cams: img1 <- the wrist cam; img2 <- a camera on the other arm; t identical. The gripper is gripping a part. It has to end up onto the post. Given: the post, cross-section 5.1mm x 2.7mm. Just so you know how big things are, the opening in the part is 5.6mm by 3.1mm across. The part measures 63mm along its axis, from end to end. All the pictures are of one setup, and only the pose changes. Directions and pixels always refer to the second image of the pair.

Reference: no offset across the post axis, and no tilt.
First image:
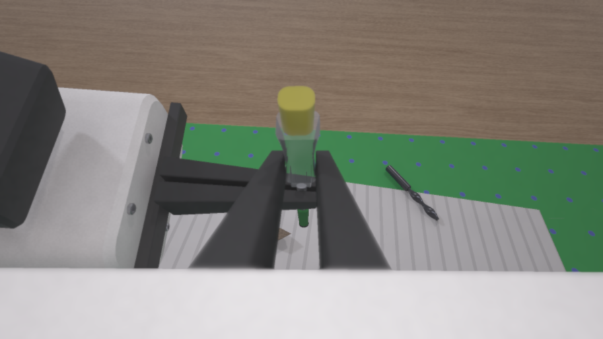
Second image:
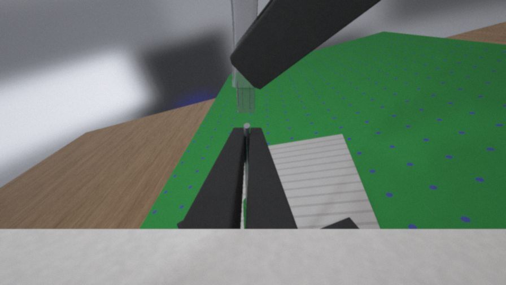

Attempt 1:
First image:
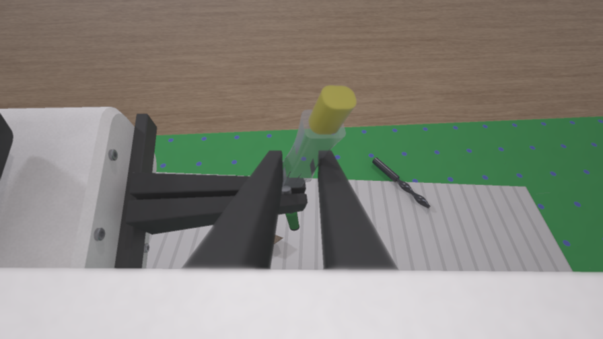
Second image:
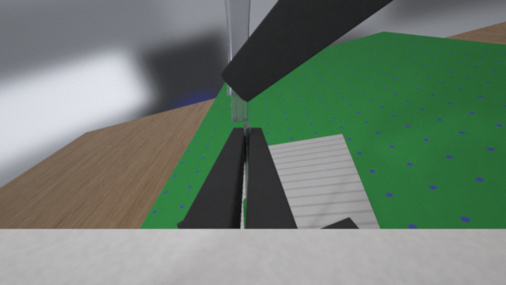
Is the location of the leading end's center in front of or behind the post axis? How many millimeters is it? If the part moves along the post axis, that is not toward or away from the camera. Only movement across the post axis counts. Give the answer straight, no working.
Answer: 3.2 mm behind
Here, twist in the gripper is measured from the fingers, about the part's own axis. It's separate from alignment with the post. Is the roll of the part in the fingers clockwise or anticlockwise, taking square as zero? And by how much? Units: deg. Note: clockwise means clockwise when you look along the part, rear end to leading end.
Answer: 10° anticlockwise
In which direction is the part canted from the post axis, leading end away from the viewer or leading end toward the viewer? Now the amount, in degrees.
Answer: 15° toward
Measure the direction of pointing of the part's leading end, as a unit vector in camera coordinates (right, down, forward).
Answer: [0.00, 0.96, 0.29]

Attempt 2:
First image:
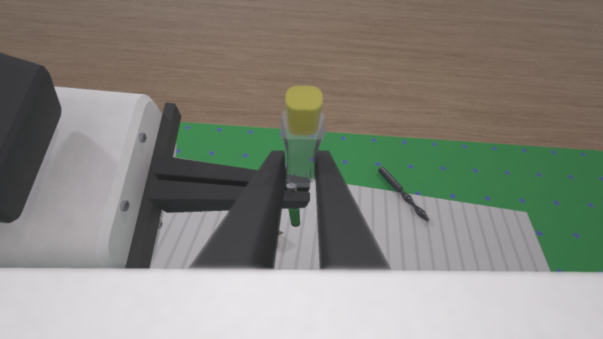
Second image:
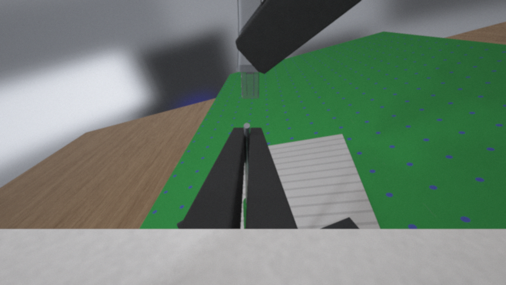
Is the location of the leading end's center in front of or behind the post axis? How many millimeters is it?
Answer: 4.7 mm behind
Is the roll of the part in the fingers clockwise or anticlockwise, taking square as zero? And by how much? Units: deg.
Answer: 0°
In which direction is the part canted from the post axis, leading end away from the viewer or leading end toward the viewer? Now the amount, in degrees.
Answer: 1° toward
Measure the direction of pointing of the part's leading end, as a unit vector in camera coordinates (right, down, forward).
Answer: [0.00, 0.86, 0.51]

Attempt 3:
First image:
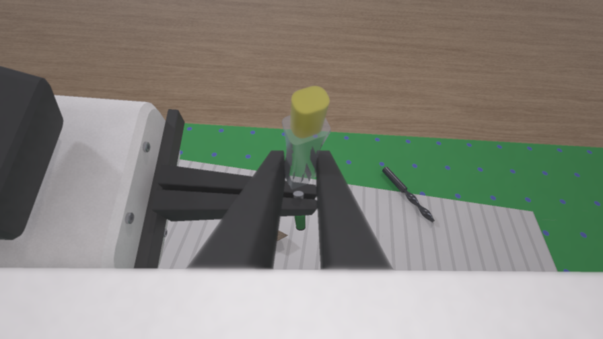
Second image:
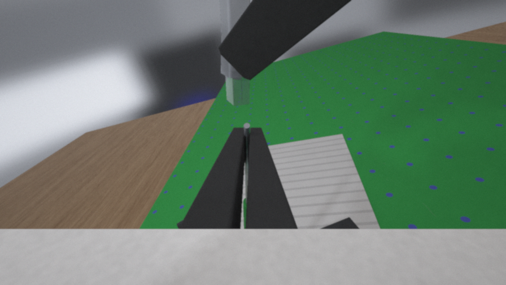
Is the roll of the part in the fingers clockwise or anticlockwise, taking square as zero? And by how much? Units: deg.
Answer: 23° anticlockwise
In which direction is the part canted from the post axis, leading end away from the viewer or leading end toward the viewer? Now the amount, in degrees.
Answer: 4° toward
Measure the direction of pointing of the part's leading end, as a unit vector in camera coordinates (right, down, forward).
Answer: [0.00, 0.88, 0.47]

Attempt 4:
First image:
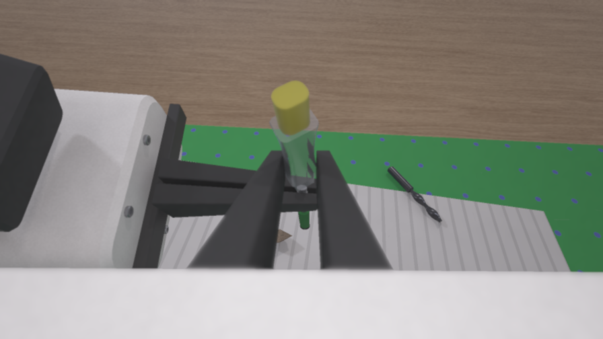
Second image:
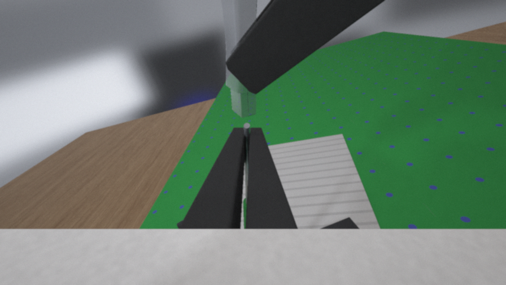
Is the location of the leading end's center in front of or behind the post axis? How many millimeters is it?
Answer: 0.5 mm behind
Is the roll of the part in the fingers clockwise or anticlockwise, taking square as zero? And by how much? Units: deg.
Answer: 30° anticlockwise
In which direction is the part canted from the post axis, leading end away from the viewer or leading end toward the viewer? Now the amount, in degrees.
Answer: 2° away
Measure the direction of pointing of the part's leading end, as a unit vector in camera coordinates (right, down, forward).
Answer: [0.02, 0.83, 0.56]
